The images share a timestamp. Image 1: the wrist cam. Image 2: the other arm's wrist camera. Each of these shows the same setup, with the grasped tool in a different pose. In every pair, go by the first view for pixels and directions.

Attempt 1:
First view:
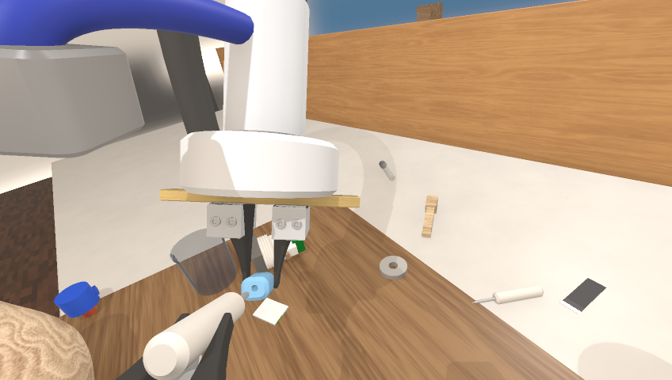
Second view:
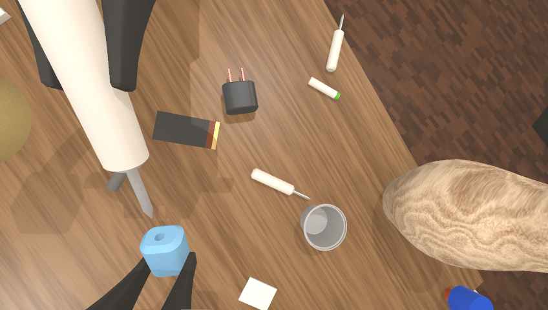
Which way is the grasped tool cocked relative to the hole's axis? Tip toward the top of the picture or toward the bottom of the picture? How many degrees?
0°
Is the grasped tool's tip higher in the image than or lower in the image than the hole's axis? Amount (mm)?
0.0 mm
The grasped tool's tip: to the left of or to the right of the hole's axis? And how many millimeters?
0.0 mm
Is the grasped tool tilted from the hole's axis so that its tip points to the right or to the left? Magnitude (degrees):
0°
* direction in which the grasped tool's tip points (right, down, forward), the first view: [-0.02, 0.12, 0.99]
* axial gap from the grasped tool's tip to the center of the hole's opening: 9.9 mm

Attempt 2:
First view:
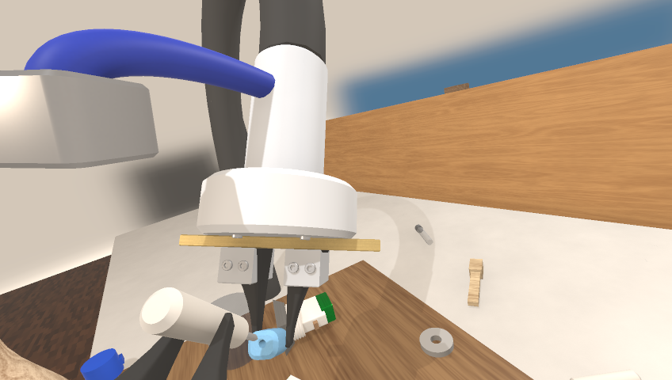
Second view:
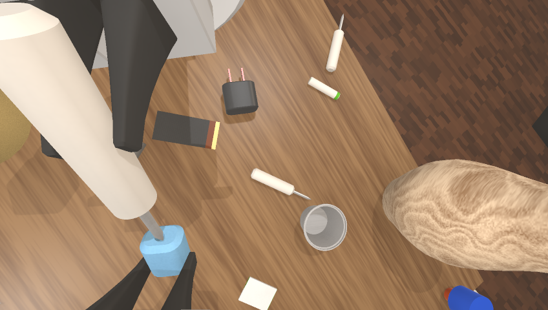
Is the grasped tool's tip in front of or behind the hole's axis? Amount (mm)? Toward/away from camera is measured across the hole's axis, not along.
1.4 mm behind
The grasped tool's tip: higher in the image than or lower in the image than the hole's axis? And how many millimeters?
2.6 mm higher
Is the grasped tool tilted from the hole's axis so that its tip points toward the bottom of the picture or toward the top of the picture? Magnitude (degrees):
11° down
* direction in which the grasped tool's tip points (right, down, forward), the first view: [0.12, 0.54, 0.84]
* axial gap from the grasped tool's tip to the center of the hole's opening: 1.1 mm

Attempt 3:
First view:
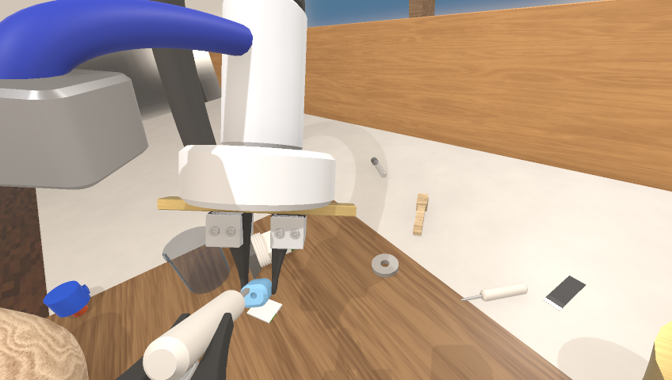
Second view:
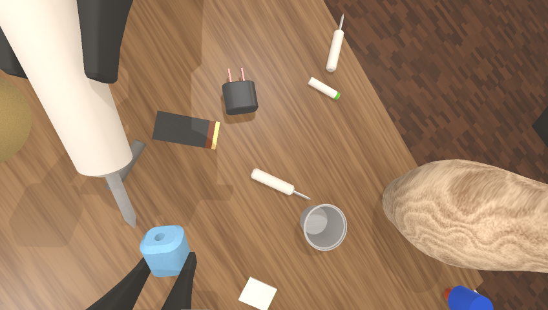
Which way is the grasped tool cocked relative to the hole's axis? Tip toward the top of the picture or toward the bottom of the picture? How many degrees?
1° up
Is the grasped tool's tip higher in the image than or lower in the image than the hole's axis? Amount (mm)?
7.0 mm higher
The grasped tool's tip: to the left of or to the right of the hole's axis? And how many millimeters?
1.1 mm right
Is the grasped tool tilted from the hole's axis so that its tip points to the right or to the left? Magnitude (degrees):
2° right
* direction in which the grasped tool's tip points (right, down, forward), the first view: [-0.02, 0.07, 1.00]
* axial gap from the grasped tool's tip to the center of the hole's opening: 14.0 mm
